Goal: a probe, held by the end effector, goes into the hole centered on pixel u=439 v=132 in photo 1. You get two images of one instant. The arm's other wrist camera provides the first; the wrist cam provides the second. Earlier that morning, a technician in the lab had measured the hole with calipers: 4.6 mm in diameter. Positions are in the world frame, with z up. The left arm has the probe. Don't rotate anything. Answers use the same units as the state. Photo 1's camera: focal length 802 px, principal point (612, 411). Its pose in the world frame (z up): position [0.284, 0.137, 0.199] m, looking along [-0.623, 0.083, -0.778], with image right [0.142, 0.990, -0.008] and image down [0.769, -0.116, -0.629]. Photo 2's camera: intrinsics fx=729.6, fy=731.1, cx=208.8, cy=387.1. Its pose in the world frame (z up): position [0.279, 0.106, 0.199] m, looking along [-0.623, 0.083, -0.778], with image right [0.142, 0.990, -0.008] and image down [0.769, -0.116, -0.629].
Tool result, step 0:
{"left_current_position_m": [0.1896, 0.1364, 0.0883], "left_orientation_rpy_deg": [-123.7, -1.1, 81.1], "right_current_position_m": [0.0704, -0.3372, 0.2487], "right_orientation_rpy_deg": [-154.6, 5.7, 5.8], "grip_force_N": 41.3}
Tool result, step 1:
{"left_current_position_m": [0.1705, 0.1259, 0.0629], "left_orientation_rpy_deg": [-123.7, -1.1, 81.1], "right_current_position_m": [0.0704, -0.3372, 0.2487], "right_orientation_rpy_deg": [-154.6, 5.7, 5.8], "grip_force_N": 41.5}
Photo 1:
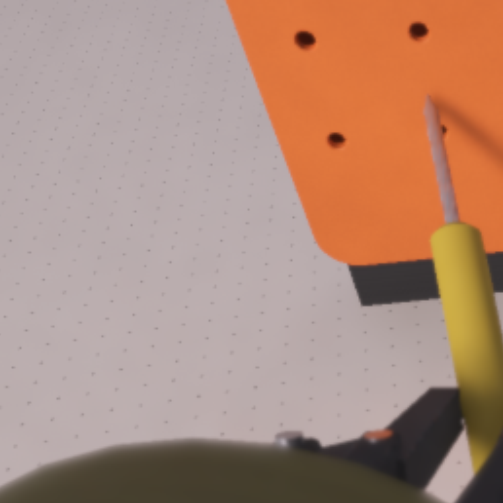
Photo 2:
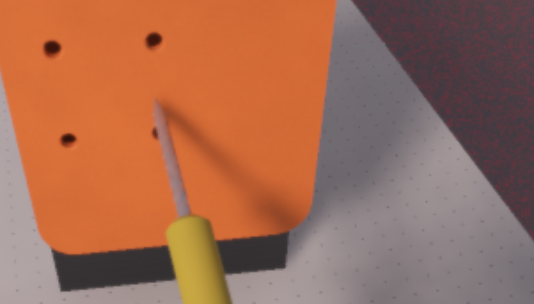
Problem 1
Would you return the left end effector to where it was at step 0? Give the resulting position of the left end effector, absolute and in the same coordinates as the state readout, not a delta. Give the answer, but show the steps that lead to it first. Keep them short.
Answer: Now at [0.1705, 0.1259, 0.0629]
Move by [0.0191, 0.0105, 0.0254]
x: 0.1705 + 0.0191 = 0.1896
y: 0.1259 + 0.0105 = 0.1364
z: 0.0629 + 0.0254 = 0.0883
Answer: [0.1896, 0.1364, 0.0883]
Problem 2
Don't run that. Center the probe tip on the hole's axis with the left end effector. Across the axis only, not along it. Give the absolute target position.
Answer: [0.1705, 0.1268, 0.0521]
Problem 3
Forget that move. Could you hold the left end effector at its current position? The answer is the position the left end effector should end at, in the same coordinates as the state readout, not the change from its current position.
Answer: [0.1705, 0.1259, 0.0629]
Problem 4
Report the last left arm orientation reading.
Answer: [-123.7, -1.1, 81.1]
